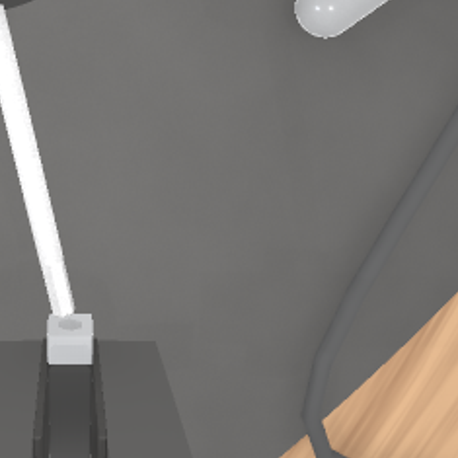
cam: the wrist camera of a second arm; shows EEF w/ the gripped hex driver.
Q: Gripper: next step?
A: Tilt the gripped hex driver's back end 12° to the right and 5° nearer to the camera, pivoting on its tip. Turn it 10° anticlockwise, as seen from its back end. Shift the gripped hex driver 1 mm to the right and 3 mm further from the camera. Then push it straight in.
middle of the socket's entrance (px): (70, 324)
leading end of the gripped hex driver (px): (64, 313)
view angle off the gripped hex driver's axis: 69°
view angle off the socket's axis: 63°
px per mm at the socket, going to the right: 5.3
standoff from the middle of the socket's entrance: 4 mm
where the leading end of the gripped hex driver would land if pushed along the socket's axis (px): (64, 332)
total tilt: 13°
